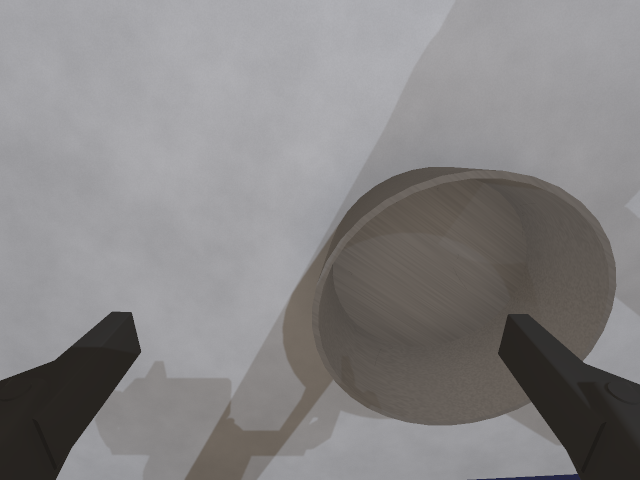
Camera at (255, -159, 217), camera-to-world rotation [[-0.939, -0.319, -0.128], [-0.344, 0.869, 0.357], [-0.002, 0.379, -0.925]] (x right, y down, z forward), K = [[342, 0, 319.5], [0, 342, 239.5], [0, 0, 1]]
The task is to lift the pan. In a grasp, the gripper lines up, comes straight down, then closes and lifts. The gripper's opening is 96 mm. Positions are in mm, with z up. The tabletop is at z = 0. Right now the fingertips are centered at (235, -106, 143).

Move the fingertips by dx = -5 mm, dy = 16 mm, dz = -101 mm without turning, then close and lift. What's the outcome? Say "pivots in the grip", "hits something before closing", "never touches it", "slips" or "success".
pivots in the grip

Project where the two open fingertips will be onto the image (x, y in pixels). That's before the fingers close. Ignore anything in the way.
(232, 243) and (404, 244)

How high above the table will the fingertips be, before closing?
42 mm

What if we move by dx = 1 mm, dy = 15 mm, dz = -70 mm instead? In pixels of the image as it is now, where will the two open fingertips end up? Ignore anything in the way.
(204, 262) and (409, 263)

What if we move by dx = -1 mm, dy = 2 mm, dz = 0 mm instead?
(138, 340) and (500, 342)

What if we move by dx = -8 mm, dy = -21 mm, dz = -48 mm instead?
(231, 215) and (488, 217)
